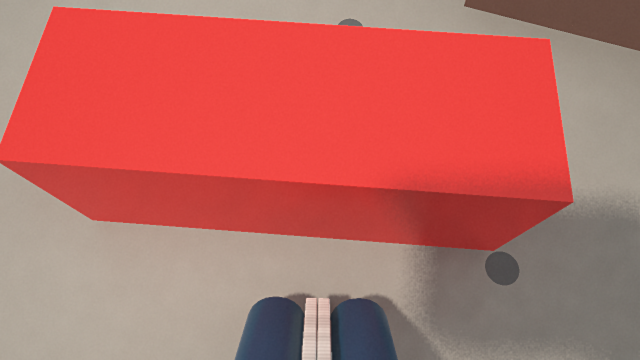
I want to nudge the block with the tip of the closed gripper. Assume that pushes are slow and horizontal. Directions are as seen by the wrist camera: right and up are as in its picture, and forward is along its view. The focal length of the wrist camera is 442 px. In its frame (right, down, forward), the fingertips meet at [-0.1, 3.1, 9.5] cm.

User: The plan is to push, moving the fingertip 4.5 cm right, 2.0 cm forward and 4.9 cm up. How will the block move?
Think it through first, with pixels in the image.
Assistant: The push goes from [317, 322] to [491, 109].
In the image, it goes mostly up.
The center of mass is at [294, 140]. Projected to the push's height, it's at [296, 160].
The push's line passes right of the center of mass.
Pushing up, right of the center of mass, turns it counterclockwise.
Answer: It slides, and turns counterclockwise by about 35° (seen from above).

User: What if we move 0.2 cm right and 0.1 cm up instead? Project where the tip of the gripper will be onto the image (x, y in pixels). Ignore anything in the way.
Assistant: [328, 320]

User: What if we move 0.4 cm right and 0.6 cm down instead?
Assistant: [337, 351]

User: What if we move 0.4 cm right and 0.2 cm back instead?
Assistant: [337, 326]
